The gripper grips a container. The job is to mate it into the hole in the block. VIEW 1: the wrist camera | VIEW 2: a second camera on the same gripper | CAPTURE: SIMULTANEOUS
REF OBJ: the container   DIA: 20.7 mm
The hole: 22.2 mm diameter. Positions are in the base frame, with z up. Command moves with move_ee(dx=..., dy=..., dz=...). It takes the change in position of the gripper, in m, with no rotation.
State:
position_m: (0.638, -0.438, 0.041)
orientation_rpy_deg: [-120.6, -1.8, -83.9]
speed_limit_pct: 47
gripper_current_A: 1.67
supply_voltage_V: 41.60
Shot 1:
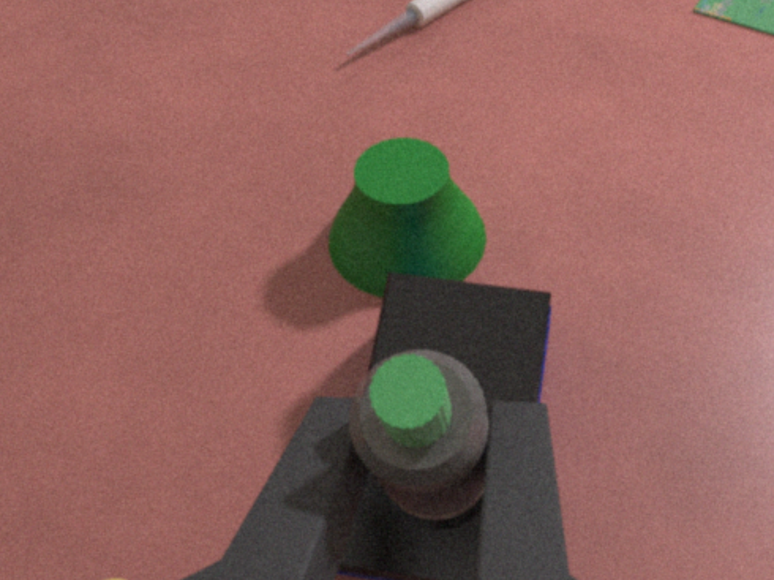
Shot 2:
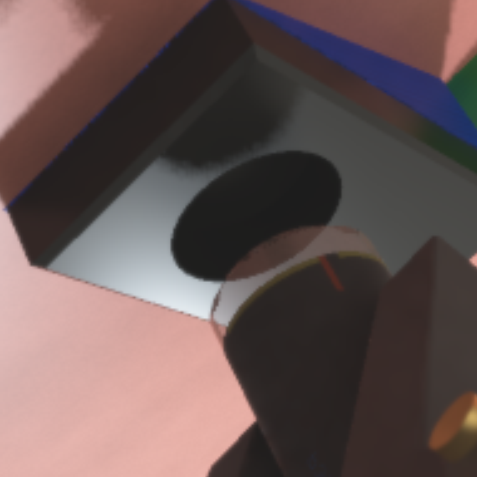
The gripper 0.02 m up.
move_ee(dx=0.000, dy=0.000, dz=0.020)
